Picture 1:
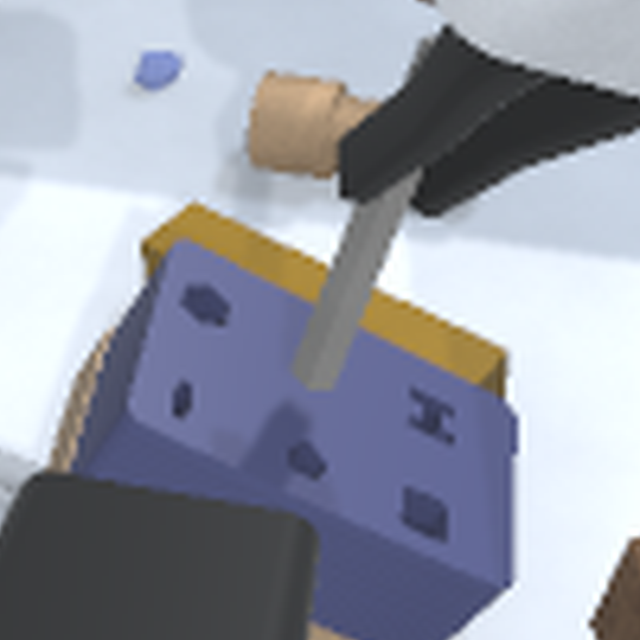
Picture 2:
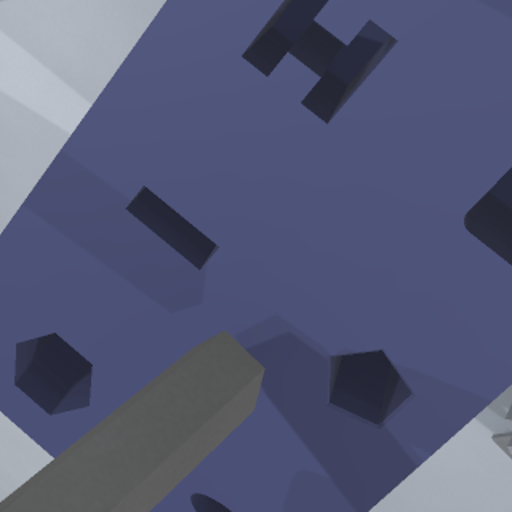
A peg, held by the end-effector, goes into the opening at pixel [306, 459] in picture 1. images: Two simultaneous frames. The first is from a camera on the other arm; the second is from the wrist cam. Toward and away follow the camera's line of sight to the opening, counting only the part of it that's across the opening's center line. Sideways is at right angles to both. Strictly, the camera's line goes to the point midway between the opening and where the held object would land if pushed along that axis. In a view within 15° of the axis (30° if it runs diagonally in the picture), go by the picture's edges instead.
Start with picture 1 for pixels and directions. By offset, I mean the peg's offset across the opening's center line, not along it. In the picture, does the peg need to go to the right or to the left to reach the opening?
It needs to go to the right.

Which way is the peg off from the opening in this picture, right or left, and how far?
Left, 11 mm

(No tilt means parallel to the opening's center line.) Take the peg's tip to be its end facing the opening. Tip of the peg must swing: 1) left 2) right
1

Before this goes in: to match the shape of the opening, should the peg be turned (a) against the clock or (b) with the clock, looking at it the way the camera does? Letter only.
b

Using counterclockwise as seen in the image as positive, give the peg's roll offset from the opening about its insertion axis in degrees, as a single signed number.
23

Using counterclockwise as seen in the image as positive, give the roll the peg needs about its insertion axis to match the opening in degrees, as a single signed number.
-23

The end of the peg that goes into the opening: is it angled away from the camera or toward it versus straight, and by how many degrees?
Toward the camera, 8°

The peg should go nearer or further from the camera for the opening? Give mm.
Nearer, 12 mm.

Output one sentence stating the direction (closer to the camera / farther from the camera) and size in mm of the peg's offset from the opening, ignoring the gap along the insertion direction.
The peg is 12 mm farther from the camera.

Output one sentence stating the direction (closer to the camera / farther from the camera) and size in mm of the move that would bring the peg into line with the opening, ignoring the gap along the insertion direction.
Move it 12 mm closer to the camera.
